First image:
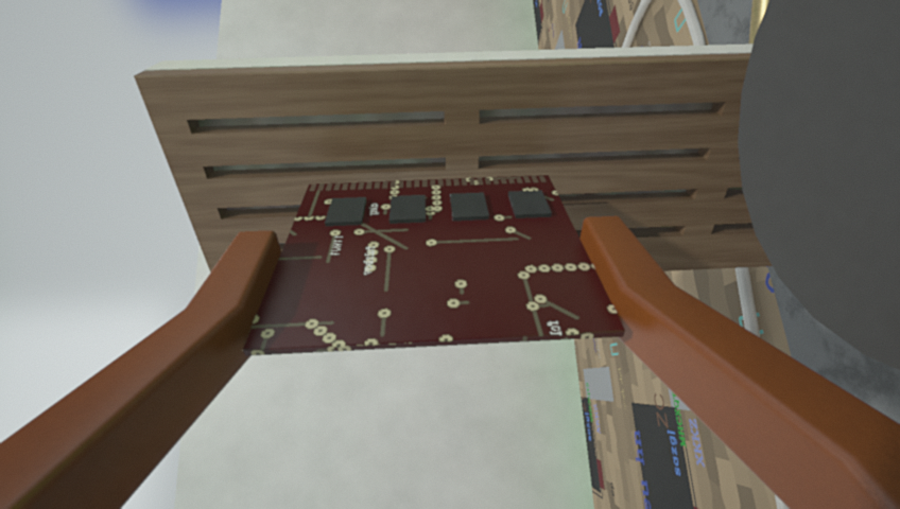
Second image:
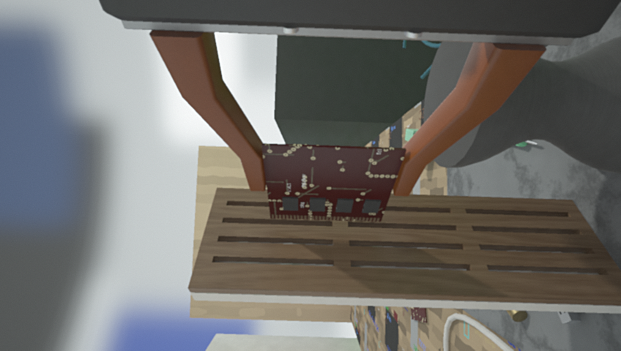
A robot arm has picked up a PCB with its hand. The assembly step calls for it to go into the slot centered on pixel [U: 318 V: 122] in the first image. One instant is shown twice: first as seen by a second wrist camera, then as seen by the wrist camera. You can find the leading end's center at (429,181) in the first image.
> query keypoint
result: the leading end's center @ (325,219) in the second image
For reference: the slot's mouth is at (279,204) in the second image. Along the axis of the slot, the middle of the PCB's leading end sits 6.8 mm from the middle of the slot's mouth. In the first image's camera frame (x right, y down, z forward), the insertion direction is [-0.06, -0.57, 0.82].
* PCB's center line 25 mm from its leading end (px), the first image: (432,236)
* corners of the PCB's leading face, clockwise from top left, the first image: (313,183), (544,174), (543,180), (314,189)
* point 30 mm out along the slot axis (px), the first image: (291,173)
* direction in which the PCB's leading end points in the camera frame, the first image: [-0.06, -0.59, 0.80]
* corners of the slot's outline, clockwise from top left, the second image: (227,200), (332,204), (332,209), (226,205)
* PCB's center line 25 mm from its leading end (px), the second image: (328,191)
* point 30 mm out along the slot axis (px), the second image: (277,170)
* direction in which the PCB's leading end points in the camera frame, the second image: [-0.03, 0.66, 0.75]
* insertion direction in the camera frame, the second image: [-0.03, 0.68, 0.73]
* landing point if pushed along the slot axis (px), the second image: (324,226)
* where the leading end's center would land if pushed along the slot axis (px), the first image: (429,170)
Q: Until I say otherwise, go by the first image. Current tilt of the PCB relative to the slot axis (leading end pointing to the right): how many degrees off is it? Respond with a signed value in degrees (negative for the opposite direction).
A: 0
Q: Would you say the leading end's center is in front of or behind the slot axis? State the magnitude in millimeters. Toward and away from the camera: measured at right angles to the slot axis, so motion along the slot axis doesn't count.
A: 5.9 mm behind
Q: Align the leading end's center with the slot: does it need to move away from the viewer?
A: no
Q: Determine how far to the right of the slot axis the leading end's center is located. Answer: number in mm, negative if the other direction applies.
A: 30.1
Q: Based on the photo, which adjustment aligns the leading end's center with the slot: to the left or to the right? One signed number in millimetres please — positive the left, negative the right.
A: 30.1
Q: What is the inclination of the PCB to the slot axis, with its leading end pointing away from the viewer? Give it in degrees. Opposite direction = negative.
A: -2
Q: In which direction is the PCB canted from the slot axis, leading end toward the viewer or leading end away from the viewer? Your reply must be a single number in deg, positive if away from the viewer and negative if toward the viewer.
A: -2
